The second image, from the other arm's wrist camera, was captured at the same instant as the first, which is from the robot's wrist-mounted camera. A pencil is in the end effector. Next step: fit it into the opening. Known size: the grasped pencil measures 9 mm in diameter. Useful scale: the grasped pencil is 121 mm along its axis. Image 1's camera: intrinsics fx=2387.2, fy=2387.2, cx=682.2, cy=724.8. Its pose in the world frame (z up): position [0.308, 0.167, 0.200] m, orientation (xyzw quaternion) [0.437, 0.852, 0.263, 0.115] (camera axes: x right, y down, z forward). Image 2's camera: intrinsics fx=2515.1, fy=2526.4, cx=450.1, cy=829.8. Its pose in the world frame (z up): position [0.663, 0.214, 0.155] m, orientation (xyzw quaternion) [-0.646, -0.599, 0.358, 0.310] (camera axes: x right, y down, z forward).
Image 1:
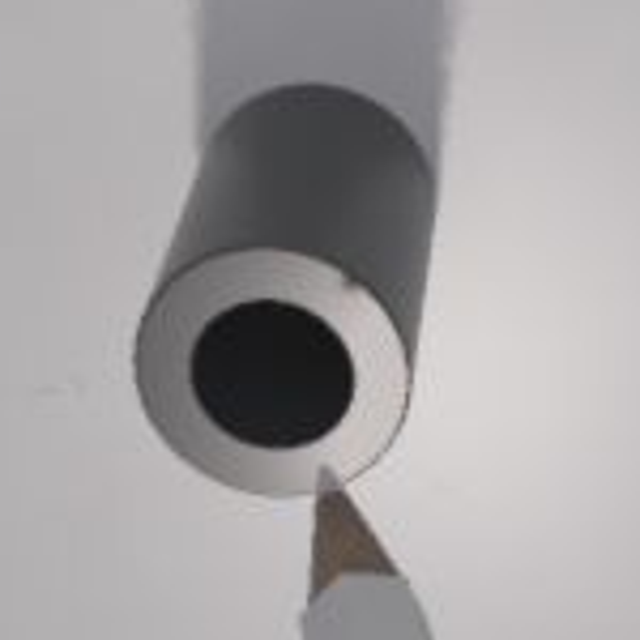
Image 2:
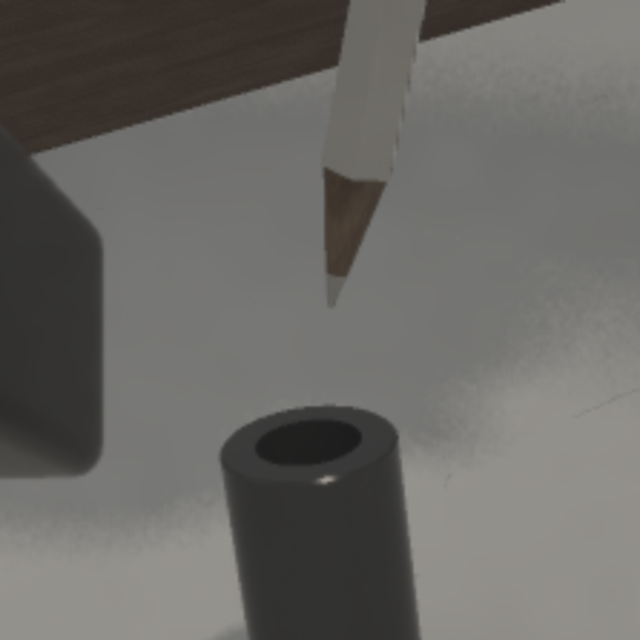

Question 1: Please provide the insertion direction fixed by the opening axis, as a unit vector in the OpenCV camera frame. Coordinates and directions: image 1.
[-0.03, -0.55, 0.84]
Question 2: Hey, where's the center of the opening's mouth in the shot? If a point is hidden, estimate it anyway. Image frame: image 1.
[273, 376]
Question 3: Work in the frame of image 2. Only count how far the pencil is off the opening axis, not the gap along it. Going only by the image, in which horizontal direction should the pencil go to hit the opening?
Leftward
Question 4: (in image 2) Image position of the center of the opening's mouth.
[308, 442]
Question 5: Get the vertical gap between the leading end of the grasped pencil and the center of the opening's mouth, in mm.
15 mm
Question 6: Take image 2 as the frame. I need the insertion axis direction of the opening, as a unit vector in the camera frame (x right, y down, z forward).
[0.09, 0.83, 0.55]
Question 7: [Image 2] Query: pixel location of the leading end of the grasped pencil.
[330, 306]
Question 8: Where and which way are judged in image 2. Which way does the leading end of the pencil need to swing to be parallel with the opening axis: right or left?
Right
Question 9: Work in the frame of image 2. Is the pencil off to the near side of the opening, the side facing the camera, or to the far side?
far
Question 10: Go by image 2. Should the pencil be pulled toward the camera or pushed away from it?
pulled
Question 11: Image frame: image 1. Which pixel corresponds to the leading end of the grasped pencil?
[324, 469]
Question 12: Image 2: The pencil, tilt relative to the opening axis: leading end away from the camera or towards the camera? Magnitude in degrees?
Away, 2°
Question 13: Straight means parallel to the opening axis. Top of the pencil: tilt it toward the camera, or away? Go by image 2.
Away
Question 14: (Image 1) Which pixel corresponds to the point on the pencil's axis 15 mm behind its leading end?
[358, 601]
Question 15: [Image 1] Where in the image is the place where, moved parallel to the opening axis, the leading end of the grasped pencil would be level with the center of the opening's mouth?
[342, 377]
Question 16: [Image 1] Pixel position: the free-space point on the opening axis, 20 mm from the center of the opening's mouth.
[242, 497]
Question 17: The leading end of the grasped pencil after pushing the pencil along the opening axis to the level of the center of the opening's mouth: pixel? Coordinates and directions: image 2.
[345, 428]
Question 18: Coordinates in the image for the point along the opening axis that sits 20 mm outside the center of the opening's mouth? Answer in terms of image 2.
[287, 282]
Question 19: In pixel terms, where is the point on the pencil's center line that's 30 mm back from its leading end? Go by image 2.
[378, 53]
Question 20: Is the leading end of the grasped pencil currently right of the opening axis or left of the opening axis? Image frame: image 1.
Right
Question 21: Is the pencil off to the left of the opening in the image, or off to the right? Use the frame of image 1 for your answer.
It's off to the right.
